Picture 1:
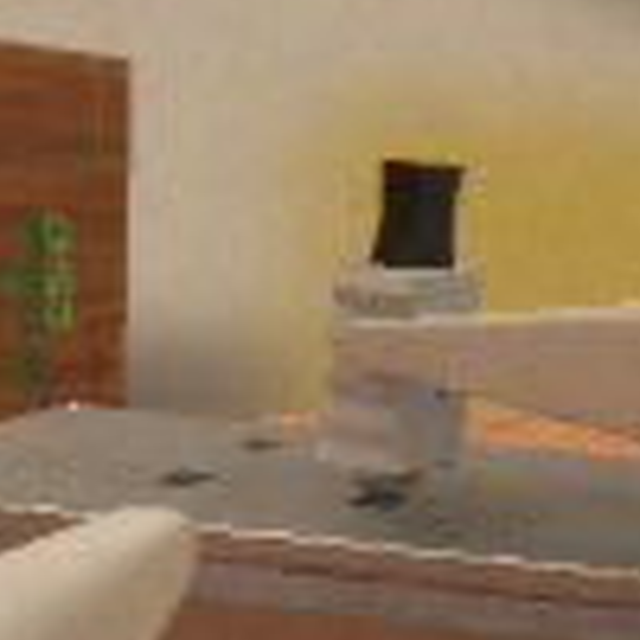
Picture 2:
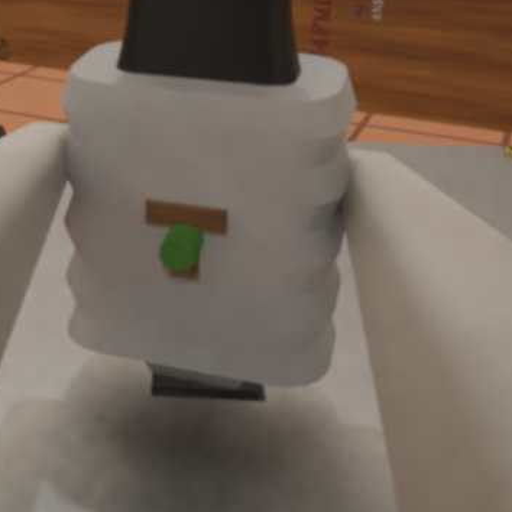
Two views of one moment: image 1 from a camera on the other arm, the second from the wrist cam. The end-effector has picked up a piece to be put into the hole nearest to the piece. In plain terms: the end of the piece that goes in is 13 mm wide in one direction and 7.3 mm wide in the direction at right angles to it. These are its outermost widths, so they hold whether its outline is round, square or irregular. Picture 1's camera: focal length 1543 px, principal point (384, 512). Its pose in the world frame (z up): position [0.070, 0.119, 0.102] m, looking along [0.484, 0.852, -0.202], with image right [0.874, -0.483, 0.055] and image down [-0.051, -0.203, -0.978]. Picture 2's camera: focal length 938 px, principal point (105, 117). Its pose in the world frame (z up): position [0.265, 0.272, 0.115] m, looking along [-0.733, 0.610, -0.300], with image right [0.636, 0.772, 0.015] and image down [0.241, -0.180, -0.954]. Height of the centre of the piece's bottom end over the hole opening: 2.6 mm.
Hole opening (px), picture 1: (380, 499)
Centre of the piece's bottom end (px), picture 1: (387, 485)
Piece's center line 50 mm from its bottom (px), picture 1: (421, 187)
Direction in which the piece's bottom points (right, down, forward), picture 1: [-0.11, 0.97, 0.24]
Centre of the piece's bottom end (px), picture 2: (199, 366)
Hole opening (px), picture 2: (207, 380)
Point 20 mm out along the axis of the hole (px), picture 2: (215, 228)
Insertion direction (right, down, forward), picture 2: [-0.02, 0.95, 0.30]
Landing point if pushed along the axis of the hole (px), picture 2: (198, 385)
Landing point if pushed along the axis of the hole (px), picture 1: (386, 501)

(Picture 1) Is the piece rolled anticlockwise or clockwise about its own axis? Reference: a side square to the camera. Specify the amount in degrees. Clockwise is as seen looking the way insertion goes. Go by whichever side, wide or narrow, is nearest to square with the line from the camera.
Unclear from this view: somewhere between 55° clockwise and 15° clockwise. I'd look again from closer, or from another side.

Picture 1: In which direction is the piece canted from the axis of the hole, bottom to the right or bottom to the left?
Left

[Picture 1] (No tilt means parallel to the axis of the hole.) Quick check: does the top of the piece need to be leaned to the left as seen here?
Yes.

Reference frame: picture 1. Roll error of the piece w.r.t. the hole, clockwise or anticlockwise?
Clockwise

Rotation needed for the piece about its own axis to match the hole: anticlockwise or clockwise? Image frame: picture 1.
Anticlockwise

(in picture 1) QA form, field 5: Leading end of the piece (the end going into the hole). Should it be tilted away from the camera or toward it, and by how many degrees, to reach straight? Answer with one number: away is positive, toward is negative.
-2°

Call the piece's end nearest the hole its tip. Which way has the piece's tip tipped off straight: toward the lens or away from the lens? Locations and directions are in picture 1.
Away from the lens, by 2°.

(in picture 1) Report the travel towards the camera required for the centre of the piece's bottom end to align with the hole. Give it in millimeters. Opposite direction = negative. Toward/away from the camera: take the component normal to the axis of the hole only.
-1.3

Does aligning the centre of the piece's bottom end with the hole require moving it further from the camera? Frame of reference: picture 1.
Yes

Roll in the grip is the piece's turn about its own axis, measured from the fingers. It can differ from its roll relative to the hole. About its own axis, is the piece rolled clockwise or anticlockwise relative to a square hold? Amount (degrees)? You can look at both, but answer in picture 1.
Clockwise, 11°

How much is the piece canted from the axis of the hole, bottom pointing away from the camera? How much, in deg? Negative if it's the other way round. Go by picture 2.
4

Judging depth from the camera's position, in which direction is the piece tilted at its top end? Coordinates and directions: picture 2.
Toward the camera's position
